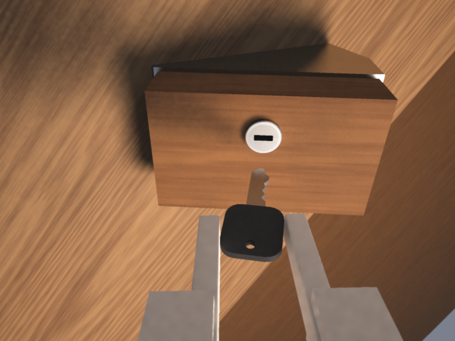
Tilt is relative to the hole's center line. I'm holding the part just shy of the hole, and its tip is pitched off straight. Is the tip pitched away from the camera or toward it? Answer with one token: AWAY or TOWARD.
TOWARD

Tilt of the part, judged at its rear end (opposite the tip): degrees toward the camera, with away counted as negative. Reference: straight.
-10°

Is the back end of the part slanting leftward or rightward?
It slants leftward.

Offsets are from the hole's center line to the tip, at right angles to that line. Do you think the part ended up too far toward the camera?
No

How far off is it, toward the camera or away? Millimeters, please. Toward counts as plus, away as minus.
-10.4 mm

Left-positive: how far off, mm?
1.7 mm

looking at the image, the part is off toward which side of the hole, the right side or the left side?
the left side
